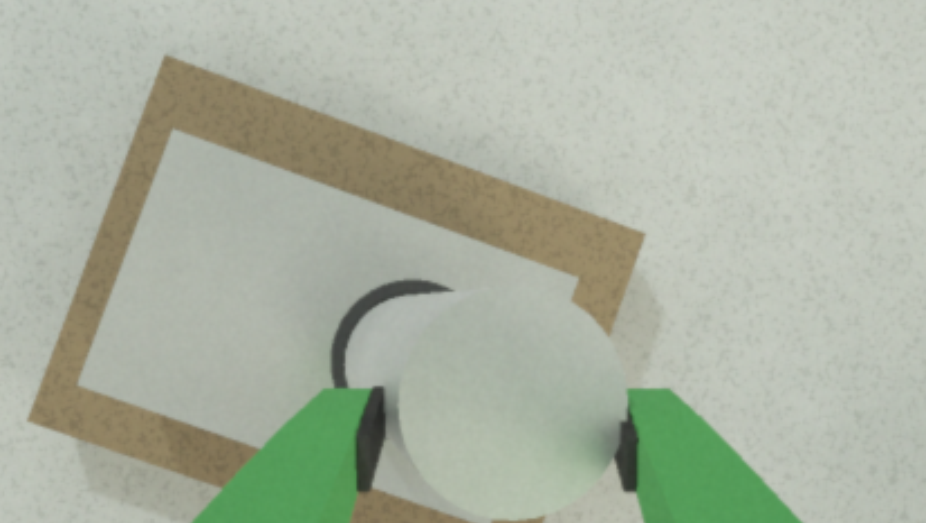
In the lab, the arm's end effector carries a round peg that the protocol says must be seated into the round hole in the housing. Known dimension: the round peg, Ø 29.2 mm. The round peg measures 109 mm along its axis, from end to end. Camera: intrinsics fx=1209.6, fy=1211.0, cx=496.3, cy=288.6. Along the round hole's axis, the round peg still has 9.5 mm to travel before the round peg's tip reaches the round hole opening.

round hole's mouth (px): (412, 361)
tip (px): (413, 363)
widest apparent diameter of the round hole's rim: 136 px
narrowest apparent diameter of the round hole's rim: 135 px
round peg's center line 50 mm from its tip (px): (447, 376)
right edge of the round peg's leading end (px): (480, 362)
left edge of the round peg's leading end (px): (344, 364)
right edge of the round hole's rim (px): (480, 360)
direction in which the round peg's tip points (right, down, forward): [-0.18, 0.02, 0.98]
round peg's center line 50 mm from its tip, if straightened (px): (419, 377)
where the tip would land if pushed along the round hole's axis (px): (412, 361)

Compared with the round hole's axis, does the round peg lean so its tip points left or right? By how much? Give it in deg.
left, 5.4 degrees

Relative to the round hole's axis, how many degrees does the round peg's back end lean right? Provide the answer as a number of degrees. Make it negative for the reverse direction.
5.4
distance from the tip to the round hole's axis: 0 mm
